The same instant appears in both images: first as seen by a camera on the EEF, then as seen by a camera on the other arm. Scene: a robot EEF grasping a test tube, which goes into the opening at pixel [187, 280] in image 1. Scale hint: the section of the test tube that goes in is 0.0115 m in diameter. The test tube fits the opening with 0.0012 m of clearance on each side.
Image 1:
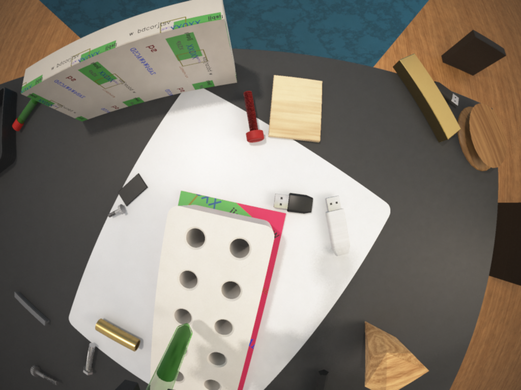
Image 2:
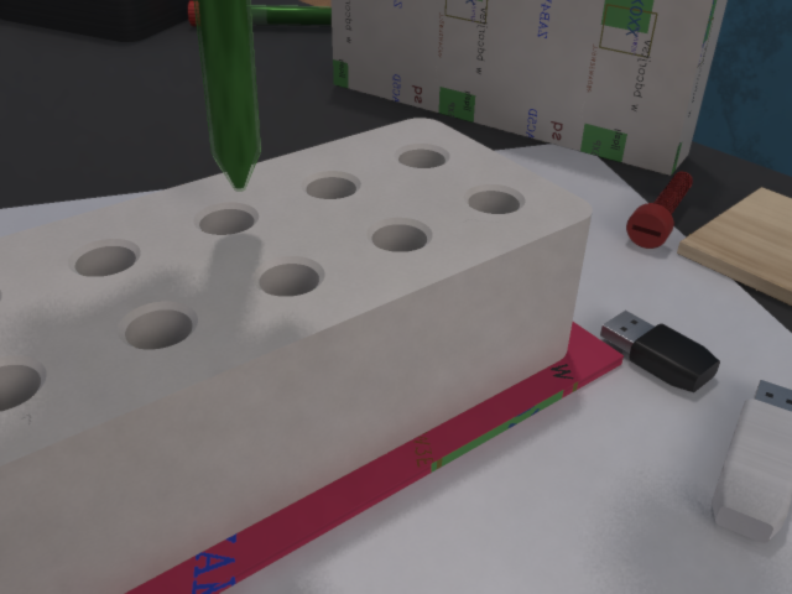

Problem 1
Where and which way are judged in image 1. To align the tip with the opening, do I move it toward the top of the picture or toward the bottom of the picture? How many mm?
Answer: Up, 30.8 mm

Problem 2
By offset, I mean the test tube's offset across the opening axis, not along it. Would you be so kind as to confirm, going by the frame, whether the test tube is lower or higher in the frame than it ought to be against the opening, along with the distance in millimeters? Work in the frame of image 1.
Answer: Lower, 30.8 mm

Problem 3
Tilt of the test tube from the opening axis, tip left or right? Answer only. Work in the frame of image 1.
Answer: Left

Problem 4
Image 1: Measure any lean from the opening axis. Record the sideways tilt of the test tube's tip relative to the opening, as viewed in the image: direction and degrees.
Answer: Left, 3.5°

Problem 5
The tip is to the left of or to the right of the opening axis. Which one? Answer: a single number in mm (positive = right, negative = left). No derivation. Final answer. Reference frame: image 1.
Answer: +0.3

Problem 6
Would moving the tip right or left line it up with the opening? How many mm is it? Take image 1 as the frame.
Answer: Left, 0.3 mm

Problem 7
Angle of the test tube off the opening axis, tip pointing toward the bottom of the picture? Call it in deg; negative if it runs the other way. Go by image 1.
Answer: -1.3

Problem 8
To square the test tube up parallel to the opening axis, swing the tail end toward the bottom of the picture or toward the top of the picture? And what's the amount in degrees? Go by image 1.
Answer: Up, 1.3°
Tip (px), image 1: (187, 324)
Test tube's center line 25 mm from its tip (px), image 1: (179, 343)
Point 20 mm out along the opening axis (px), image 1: (179, 289)
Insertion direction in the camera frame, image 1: [0.00, 0.02, 1.00]
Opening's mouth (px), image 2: (331, 184)
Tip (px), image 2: (239, 188)
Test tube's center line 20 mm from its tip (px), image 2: (232, 113)
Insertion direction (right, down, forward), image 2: [-0.01, 0.81, 0.59]
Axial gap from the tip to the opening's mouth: 10.9 mm
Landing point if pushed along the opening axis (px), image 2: (244, 227)
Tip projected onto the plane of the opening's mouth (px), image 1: (191, 318)

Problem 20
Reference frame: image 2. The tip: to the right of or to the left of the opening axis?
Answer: Left

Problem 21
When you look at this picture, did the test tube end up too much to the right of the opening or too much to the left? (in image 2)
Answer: left

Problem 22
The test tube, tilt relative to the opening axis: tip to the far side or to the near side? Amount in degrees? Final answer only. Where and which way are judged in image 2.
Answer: Far side, 3.5°
